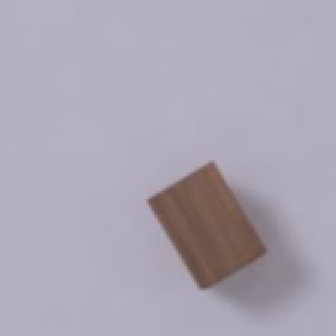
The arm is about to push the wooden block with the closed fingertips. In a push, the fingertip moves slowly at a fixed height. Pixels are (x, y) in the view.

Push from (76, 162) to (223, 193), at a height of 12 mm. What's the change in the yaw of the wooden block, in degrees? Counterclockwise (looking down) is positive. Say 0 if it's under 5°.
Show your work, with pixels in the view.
In the view, it goes mostly right.
The center of mass is at (209, 229).
The push's line passes above the center of mass.
Pushing right, above the center of mass, turns it clockwise.
Answer: -30
